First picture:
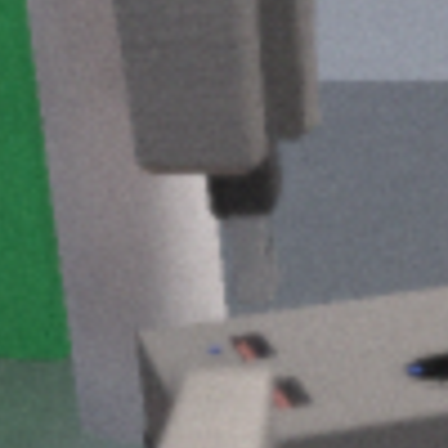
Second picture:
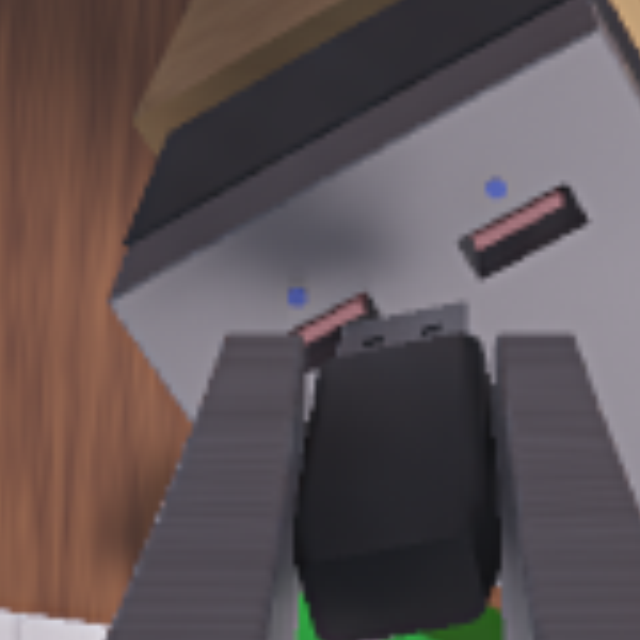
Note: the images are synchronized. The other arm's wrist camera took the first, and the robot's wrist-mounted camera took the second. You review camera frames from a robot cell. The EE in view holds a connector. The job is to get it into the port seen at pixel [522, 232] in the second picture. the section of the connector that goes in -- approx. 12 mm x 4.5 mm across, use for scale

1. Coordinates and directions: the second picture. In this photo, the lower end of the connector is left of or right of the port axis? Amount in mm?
Left, 11.4 mm

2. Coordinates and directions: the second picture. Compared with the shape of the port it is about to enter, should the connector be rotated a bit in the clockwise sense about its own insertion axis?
No

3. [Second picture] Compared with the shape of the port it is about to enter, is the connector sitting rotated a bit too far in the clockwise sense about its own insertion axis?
Yes

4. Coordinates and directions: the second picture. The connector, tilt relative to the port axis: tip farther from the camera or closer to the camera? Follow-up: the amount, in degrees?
Farther, 1°

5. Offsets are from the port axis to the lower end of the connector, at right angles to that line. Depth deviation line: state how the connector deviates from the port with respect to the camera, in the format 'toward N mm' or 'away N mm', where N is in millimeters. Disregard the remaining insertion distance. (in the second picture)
away 5.1 mm

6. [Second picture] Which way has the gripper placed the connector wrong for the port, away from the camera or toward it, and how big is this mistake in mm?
Away from the camera, 5.1 mm.

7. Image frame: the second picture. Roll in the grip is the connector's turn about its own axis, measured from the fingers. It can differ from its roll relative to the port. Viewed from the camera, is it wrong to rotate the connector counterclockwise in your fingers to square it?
Yes

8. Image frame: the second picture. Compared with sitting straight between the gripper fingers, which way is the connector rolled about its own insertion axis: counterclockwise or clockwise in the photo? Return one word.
counterclockwise
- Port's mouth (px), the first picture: (252, 346)
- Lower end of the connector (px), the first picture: (259, 290)
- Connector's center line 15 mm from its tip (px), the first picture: (244, 181)
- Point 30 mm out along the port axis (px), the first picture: (231, 137)
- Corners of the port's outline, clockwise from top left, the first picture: (227, 337), (261, 332), (279, 355), (243, 361)
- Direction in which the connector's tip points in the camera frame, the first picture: [0.10, 0.95, 0.31]
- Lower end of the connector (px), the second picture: (409, 333)
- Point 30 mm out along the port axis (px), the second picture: (540, 359)
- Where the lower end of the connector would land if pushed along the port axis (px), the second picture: (410, 287)
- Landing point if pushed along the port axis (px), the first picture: (267, 371)
